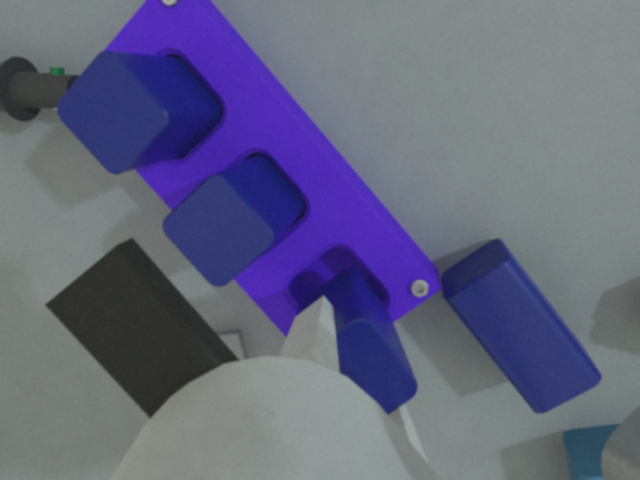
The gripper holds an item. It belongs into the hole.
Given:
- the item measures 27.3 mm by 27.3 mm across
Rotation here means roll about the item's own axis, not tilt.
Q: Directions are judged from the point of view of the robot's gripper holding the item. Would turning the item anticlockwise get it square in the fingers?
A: Yes

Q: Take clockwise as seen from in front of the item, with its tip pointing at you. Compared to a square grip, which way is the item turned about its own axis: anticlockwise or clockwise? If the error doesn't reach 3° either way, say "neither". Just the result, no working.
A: neither

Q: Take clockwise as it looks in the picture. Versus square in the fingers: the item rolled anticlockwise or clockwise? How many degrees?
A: 2° clockwise
